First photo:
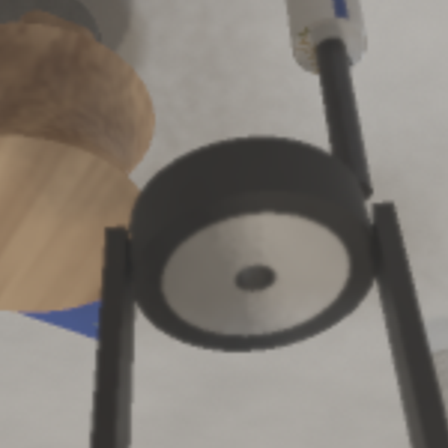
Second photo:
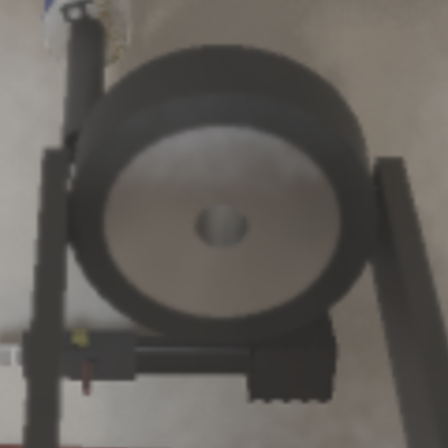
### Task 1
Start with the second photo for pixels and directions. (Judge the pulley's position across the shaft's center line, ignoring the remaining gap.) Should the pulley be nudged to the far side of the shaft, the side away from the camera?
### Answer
No

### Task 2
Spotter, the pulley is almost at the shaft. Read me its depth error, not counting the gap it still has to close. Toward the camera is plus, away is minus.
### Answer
-2 mm

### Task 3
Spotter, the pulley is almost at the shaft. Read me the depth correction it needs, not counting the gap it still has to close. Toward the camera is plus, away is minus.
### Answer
+2 mm

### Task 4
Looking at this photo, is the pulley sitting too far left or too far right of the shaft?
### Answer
It's sitting too far right.

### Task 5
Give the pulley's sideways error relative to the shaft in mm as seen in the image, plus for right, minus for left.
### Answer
+17 mm

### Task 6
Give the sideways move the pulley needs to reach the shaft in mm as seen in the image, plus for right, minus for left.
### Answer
-17 mm

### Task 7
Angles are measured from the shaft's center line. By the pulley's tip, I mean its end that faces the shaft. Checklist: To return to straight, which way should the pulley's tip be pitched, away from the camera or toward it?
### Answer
The tip should be pitched 2.3° away from the camera.

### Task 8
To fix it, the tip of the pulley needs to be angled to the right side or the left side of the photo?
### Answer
It needs to be angled to the left side.

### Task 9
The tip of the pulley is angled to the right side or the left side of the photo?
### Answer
It is angled to the right side.
